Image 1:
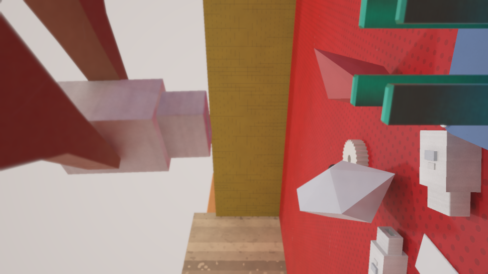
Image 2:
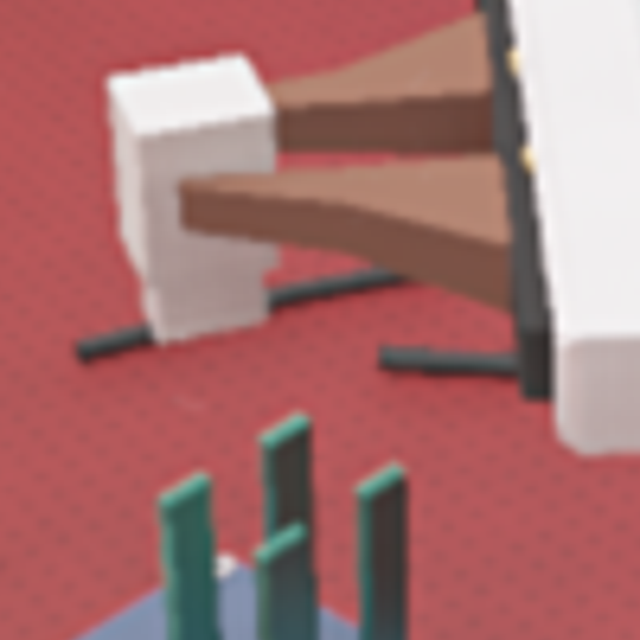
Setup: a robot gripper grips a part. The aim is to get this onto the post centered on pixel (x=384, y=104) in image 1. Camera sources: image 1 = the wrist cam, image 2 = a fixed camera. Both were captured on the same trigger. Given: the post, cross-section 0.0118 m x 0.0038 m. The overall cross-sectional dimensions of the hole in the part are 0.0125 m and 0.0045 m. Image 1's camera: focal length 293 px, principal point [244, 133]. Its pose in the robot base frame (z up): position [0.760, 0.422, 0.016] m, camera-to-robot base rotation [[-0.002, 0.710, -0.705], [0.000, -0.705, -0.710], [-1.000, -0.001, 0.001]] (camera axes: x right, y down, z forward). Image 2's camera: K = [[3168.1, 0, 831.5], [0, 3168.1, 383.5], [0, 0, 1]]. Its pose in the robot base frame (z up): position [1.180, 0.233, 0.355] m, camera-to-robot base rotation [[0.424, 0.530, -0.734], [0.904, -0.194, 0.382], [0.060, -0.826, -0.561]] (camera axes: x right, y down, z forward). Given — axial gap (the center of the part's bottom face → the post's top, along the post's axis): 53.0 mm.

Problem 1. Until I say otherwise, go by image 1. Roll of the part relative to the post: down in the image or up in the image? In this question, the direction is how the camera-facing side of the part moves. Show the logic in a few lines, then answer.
Across its leading end, its midline runs from [205, 101] to [211, 144]
Matched to the post, that would run from [206, 94] to [210, 153]
So it's rolled about 29° down in the image
=> Down
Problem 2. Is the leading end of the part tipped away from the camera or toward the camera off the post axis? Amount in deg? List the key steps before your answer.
If it were straight, the part would be seen about 97° from end-on
It's seen about 96° from end-on
Its tail end leans 97 - 96 = 1° toward the camera, so its leading end points away from the camera
=> Away, 1°
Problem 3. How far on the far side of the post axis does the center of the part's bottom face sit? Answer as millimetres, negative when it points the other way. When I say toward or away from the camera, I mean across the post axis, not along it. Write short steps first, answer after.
Image 1: leading end at [208, 124], post at [384, 104]
Image 2: leading end at [205, 315], post at [281, 539]
Let g be the gap along the axis, d the offset away from image 1's camera, and s the offset downward in image 1
s ≈ 6.4 mm
In image 1 it looks 52.1 mm out along the axis: 0.9 g + 0.43 d - 0.02 s = 52.1
In image 2 it looks -12.0 mm across the axis (right is positive): -0.84 d - 0.55 s = -12.0
Solving: g = 53.2 mm, d = 10.1 mm
=> 10.1
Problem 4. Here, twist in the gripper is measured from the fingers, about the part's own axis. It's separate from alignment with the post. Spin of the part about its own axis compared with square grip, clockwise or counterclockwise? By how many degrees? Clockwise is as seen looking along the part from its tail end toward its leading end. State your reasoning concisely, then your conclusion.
Across its leading end, its midline runs from [205, 101] to [211, 144]
Square in the fingers, that would run from [204, 107] to [211, 138]
So it's rolled about 16° counterclockwise
=> Counterclockwise, 16°
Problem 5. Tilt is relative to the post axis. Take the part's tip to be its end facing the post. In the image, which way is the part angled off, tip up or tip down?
Tip up
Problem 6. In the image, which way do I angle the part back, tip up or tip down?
Tip down
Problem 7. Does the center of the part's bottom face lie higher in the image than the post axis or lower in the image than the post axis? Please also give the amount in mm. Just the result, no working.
Lower, 6.4 mm
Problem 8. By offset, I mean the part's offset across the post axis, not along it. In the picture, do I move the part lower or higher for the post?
Move it higher in the picture.
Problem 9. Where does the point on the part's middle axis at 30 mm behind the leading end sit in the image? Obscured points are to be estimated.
[117, 127]
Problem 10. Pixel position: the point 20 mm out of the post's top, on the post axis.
[316, 104]
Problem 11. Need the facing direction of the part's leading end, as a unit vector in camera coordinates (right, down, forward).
[1.00, -0.03, 0.01]
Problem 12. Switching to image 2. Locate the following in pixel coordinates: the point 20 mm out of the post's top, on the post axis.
[277, 456]
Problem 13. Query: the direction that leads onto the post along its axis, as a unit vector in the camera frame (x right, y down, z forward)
[-0.06, 0.83, 0.56]
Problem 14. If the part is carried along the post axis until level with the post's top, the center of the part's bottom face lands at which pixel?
[219, 542]
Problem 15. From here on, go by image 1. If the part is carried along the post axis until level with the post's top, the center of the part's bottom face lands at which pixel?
[369, 124]
